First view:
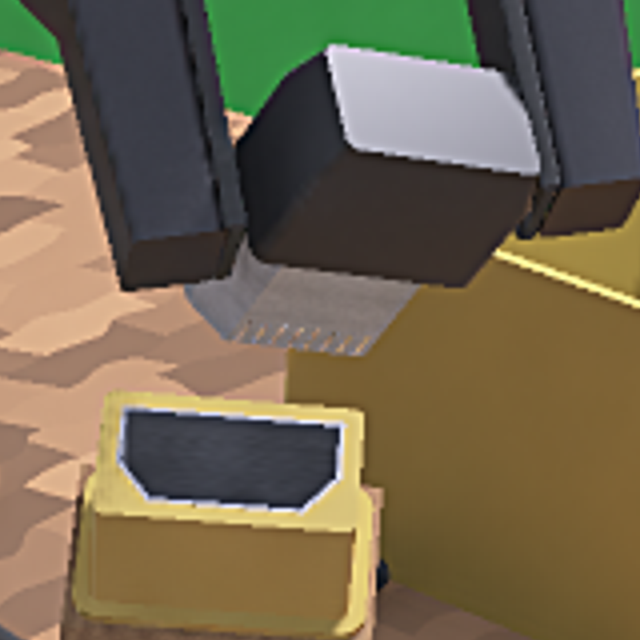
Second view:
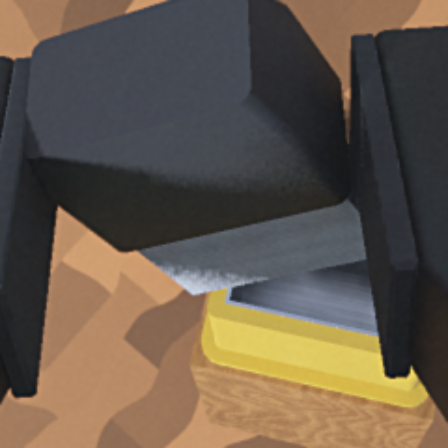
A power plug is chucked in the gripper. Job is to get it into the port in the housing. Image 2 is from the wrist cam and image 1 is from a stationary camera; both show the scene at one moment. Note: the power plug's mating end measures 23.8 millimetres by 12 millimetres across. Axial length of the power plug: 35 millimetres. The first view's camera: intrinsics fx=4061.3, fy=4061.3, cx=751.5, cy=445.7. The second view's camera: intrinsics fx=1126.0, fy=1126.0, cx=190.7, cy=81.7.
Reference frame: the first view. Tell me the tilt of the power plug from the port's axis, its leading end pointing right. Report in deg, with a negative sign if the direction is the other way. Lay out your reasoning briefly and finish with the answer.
Leading end at (283, 303)
30 mm back along its center line: (410, 141)
If it were straight, that would be at (296, 114)
The difference has a component of 116.0 px right
At about 9.84 px/mm, that's 116.0 / 9.84 = 11.8 mm
Its rear end leans asin(11.8 / 30) = 23° that way, so its leading end points left
So: -23

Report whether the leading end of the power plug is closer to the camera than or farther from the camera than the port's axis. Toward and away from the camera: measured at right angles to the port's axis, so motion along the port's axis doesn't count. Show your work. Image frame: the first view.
The first view: leading end at (283, 303), port at (229, 460)
The second view: leading end at (287, 226), port at (327, 275)
Let g be the gap along the axis, d the offset away from the first view's camera, and s the offset to the right in the first view
s ≈ 4.8 mm
In the first view it looks 17.1 mm out along the axis: 0.61 g + 0.79 d - 0.01 s = 17.1
In the second view it looks 4.9 mm out along the axis: 0.3 g - 0.95 d + 0.07 s = 4.9
Solving: g = 24.4 mm, d = 2.9 mm
So: farther

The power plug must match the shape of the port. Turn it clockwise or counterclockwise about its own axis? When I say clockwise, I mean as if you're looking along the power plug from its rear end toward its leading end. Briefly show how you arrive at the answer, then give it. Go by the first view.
Across its leading end, its midline runs from (183, 291) to (380, 315)
Matched to the port, that would run from (182, 267) to (382, 339)
So it's rolled about 16° counterclockwise
So: clockwise
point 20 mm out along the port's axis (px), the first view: (235, 347)
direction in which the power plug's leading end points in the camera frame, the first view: [-0.51, 0.53, 0.67]
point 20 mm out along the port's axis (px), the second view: (332, 223)
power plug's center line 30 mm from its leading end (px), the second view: (162, 98)
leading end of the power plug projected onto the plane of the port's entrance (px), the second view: (288, 289)
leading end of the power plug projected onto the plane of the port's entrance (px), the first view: (273, 442)

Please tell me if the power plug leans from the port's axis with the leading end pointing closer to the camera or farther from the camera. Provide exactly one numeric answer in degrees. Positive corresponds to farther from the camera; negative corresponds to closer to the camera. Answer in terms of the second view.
-4

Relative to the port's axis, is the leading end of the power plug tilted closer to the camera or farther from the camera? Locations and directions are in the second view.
closer

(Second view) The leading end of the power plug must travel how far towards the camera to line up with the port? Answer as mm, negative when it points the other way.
-2.3
